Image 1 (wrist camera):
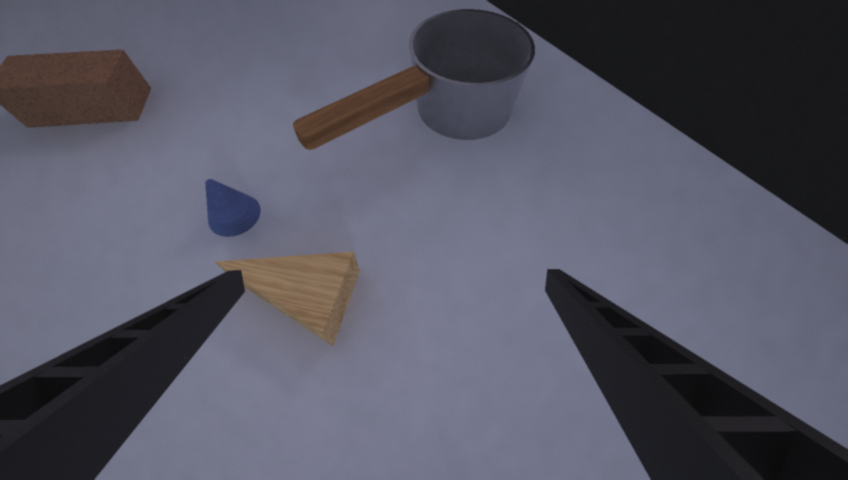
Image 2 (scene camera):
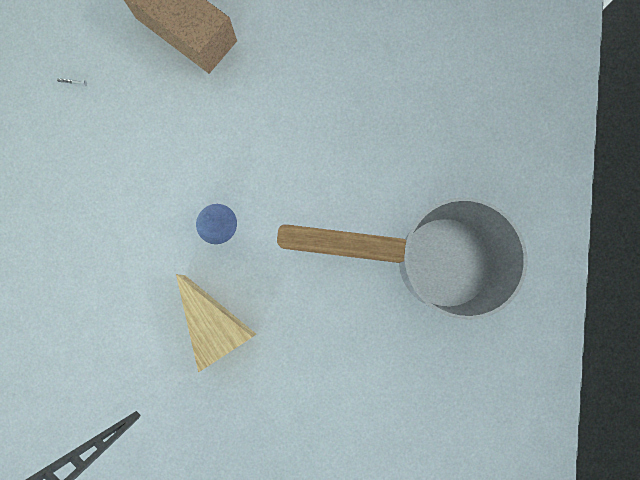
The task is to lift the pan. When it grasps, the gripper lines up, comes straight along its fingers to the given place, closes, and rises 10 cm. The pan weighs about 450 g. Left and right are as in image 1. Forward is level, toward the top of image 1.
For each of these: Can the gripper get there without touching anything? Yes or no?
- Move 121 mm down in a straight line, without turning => Yes
